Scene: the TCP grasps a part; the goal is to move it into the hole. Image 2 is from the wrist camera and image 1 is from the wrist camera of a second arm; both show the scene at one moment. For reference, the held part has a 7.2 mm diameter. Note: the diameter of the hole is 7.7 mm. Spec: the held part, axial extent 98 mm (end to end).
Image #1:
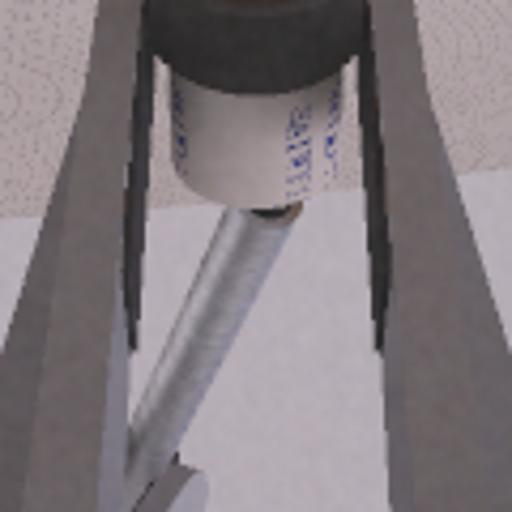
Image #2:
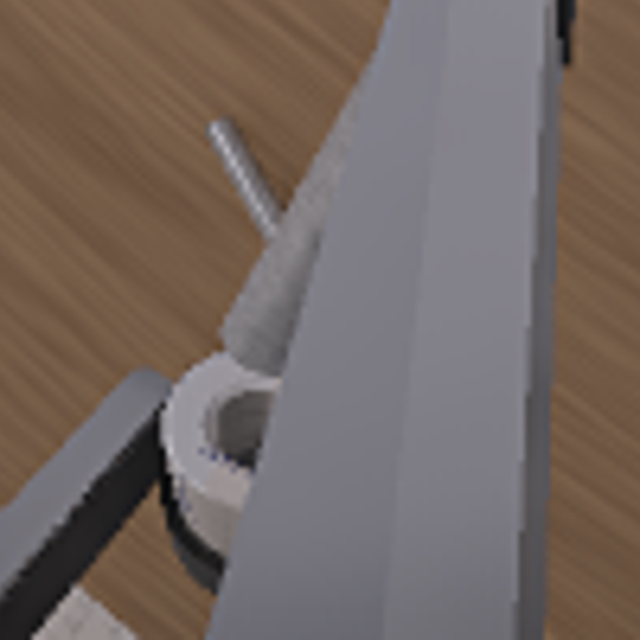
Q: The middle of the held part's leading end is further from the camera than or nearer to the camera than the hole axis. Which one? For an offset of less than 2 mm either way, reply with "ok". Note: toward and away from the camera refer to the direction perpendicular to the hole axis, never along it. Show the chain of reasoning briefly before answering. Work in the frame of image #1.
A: Image #1: tip at (267, 198), hole at (255, 156)
Image #2: tip at (265, 340), hole at (259, 426)
Let g be the gap along the axis, d the offset away from image #1's camera, and s the offset to the right in image #1
s ≈ 1.2 mm
In image #1 it looks 4.4 mm out along the axis: 0.75 g - 0.66 d = 4.4
In image #2 it looks 7.2 mm out along the axis: 0.4 g + 0.74 d + 0.54 s = 7.2
Solving: g = 9.3 mm, d = 3.9 mm
Answer: further

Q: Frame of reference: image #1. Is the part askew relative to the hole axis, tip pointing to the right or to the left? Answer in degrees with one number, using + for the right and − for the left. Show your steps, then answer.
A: Tip at (267, 198)
50 mm back along its center line: (175, 391)
If it were straight, that would be at (265, 491)
The difference has a component of 92.8 px to the left
At about 8.3 px/mm, that's 92.8 / 8.3 = 11.2 mm
Its back end leans asin(11.2 / 50) = 13° that way, so its tip points to the right
Answer: 13

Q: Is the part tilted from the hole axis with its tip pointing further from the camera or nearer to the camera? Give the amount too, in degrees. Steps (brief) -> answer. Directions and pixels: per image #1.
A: Tip at (267, 198)
50 mm back along its center line: (175, 391)
If it were straight, that would be at (265, 491)
The difference has a component of 83.1 px further from the camera
At about 6.1 px/mm, that's 83.1 / 6.1 = 13.6 mm
Its back end leans asin(13.6 / 50) = 16° that way, so its tip points nearer to the camera
Answer: 16° nearer
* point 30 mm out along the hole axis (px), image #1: (255, 362)
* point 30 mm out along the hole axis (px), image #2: (237, 270)
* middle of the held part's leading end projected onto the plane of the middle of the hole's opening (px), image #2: (270, 385)
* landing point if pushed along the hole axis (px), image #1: (268, 129)
